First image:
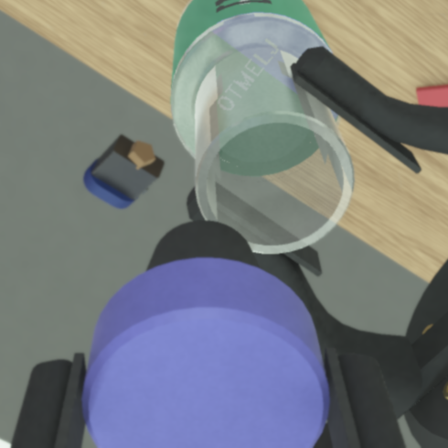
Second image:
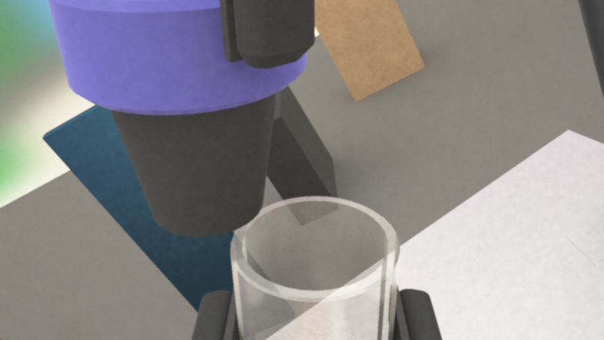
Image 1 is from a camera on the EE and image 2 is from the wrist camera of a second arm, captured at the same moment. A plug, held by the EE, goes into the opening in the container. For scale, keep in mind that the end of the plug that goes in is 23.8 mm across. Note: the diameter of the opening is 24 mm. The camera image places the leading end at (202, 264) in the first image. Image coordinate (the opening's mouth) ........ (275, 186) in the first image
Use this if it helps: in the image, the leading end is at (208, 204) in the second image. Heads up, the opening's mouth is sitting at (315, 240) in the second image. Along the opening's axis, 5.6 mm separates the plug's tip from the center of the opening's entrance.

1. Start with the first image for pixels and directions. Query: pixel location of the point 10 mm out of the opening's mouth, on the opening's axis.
(280, 214)
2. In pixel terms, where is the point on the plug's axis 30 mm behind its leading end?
(205, 379)
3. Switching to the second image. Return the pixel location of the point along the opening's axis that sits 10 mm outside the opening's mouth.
(314, 189)
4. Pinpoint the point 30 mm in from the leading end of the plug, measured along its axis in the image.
(185, 22)
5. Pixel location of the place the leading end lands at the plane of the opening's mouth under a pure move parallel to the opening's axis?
(211, 231)
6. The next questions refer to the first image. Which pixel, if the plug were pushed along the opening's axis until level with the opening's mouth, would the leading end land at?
(202, 248)
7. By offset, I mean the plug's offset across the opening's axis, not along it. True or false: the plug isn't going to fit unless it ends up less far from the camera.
True
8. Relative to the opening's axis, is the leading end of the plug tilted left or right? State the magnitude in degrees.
0 degrees
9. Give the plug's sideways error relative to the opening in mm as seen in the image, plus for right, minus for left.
-14.0 mm
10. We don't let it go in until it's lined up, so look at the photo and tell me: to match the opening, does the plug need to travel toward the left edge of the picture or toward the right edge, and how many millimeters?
Toward the right edge, 14.0 mm
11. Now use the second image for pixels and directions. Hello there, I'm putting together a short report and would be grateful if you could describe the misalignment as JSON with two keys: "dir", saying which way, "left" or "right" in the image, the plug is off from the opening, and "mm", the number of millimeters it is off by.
{"dir": "left", "mm": 17.1}
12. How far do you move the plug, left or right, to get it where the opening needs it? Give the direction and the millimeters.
17.1 mm right
